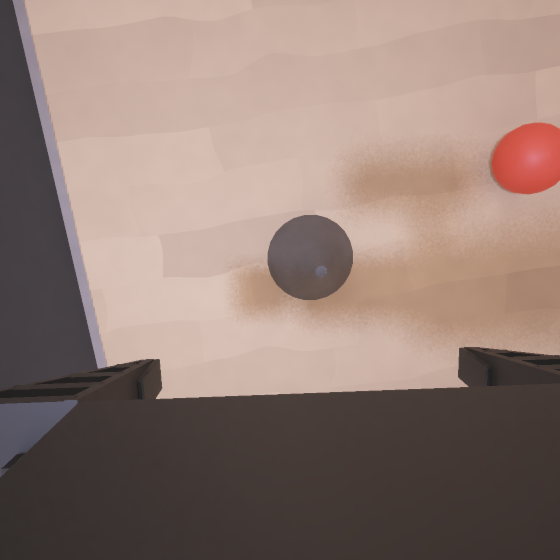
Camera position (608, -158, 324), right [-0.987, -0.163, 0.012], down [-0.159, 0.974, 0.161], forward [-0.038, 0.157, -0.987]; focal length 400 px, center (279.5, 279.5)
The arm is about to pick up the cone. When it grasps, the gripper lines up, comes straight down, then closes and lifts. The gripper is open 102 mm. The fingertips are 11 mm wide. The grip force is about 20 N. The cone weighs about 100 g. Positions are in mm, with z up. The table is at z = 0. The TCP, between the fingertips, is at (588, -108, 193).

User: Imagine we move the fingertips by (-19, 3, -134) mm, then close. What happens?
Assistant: The fingers miss it, and close on air.
